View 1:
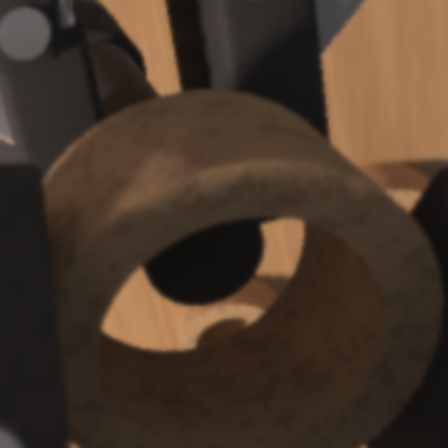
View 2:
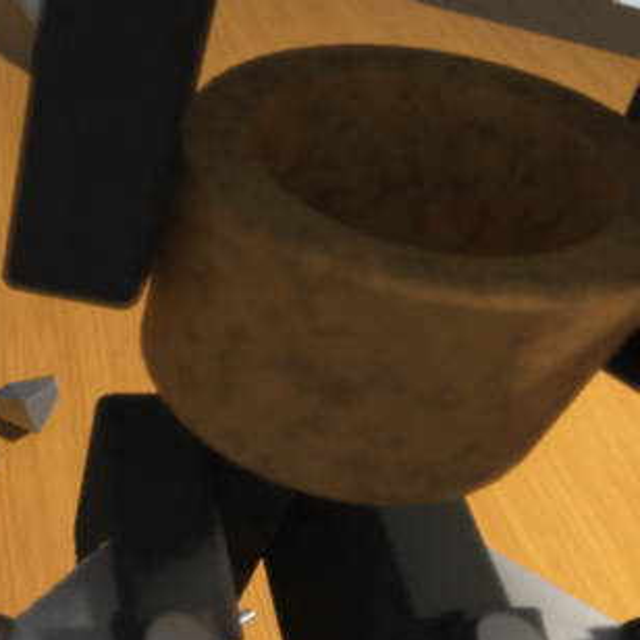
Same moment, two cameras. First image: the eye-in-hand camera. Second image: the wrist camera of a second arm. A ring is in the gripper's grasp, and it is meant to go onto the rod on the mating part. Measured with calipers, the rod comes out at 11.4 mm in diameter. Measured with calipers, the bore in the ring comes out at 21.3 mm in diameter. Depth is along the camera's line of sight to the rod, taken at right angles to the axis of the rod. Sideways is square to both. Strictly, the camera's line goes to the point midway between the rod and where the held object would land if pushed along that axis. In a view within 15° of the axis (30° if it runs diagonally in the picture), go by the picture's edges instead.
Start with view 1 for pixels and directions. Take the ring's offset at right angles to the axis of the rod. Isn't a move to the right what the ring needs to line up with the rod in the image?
Yes

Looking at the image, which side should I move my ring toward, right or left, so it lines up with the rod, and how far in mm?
Right, 1.3 mm

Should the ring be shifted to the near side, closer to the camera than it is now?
No

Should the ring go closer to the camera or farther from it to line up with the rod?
Farther
